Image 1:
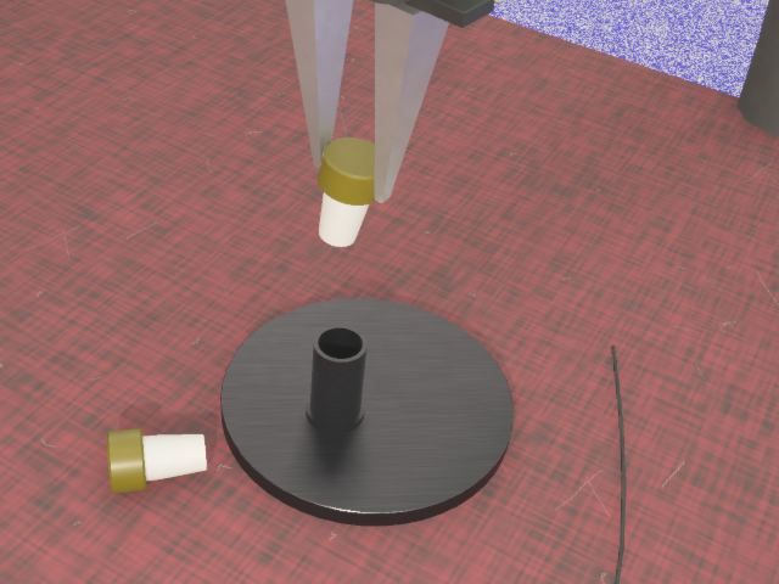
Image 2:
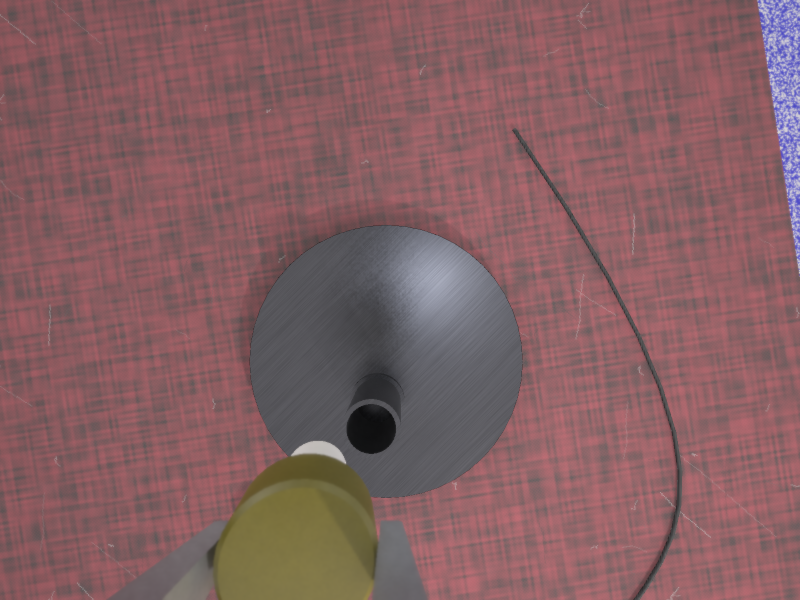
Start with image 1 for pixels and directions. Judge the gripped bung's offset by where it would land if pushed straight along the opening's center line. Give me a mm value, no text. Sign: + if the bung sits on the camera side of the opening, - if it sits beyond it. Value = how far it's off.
-11.5
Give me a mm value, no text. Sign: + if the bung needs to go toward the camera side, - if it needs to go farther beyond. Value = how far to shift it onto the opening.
11.5
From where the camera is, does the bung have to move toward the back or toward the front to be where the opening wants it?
front
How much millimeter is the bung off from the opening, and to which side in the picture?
4.9 mm to the left
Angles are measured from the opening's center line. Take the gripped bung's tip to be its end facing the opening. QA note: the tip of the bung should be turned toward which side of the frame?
Right
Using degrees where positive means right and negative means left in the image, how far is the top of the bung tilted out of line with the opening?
8°
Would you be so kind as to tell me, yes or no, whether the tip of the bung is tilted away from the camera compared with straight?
Yes
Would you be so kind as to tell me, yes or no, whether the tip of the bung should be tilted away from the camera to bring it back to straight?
No
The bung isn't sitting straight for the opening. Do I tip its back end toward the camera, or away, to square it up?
Away
